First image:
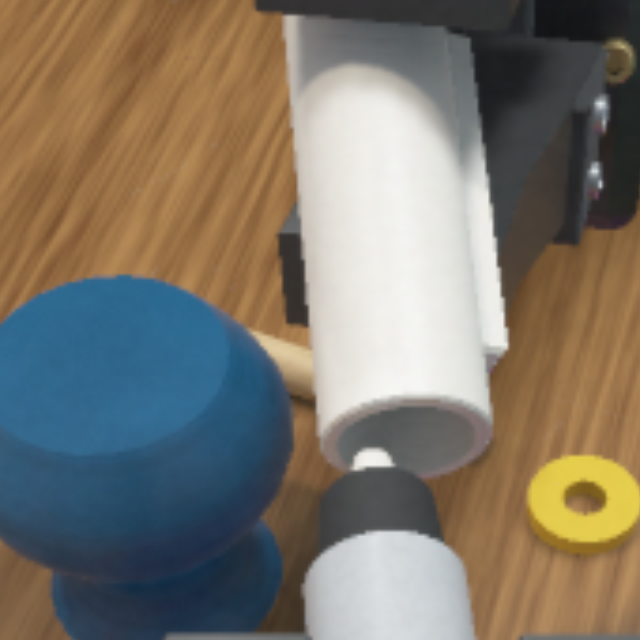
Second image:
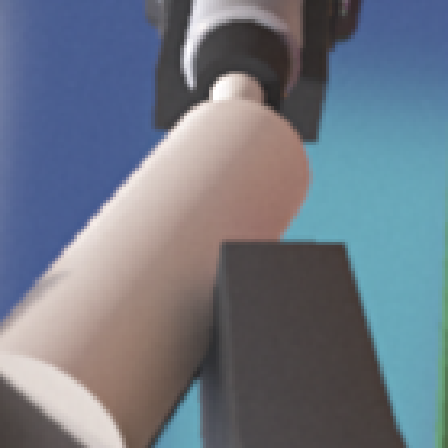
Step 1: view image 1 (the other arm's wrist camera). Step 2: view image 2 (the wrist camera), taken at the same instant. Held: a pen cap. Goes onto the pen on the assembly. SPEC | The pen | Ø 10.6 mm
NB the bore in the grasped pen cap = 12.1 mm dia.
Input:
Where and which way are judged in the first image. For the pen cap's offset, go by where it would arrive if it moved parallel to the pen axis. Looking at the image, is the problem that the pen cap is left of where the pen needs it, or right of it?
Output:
It's right of it.
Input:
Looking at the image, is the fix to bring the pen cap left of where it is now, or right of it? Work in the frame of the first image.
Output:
The fix is to bring it left.
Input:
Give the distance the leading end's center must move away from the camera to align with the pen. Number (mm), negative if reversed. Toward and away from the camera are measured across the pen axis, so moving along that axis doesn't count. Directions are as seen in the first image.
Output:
-1.3
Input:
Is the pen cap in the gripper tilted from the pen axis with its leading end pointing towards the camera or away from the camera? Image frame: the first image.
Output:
Away
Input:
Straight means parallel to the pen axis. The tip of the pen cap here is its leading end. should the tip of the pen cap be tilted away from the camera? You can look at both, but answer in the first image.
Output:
no
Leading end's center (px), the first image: (407,442)
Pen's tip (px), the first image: (372,462)
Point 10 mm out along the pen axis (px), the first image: (363,379)
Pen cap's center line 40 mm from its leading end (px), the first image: (367,50)
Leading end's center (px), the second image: (240,165)
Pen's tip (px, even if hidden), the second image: (234,121)
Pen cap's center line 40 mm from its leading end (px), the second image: (58,405)
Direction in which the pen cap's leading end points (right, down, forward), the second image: [0.44, -0.60, 0.67]
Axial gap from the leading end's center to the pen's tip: 3.2 mm
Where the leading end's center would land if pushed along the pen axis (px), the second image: (242,149)
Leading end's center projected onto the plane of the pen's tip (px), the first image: (410,470)
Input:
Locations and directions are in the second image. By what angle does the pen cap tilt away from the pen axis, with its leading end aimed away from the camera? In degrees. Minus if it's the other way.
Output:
0
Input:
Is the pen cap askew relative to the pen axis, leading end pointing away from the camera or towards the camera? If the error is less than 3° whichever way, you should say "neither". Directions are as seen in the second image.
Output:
neither
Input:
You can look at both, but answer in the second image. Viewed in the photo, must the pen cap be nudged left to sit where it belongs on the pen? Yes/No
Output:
Yes
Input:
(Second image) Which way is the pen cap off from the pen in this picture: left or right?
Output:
right
